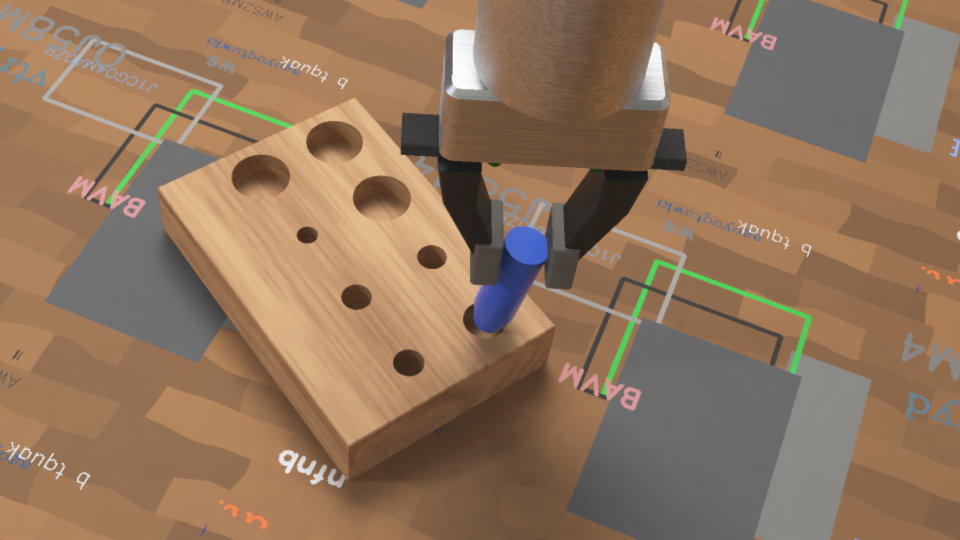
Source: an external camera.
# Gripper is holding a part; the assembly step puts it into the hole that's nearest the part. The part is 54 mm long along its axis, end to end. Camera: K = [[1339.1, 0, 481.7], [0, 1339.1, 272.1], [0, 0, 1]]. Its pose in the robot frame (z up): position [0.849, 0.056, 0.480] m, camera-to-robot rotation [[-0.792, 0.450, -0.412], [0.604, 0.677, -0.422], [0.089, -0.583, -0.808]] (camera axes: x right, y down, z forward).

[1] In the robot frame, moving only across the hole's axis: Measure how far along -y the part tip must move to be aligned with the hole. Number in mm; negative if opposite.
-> 1.5
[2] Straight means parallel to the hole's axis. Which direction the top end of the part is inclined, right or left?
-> It is inclined to the right.
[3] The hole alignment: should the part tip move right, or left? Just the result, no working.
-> Left
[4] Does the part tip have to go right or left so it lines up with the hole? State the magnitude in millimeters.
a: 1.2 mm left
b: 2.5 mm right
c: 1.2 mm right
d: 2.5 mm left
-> a
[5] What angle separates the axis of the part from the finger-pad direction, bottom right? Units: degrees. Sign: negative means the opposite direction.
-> -11
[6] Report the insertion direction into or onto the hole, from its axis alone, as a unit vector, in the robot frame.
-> [0.00, 0.00, -1.00]
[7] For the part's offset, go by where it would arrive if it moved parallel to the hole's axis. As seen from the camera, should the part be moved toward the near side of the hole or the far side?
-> far
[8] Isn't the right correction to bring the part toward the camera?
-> No
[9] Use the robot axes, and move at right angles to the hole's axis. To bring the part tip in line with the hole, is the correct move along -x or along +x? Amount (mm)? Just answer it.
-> 0.2 mm +x
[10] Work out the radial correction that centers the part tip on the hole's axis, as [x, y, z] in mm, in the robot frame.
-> [0.2, -1.5, 0.0]
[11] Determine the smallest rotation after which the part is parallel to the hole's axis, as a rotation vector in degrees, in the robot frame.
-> [7, 8, 0]
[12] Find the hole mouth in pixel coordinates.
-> (484, 319)
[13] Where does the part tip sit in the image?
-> (487, 320)
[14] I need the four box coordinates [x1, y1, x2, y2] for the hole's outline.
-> [462, 301, 506, 338]
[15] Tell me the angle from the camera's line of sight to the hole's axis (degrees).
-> 34
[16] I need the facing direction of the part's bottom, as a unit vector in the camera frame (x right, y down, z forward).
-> [-0.27, 0.55, 0.79]
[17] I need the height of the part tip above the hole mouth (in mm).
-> 1.3
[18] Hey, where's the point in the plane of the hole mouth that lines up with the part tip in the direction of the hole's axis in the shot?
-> (487, 322)
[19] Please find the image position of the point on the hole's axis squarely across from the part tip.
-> (485, 318)
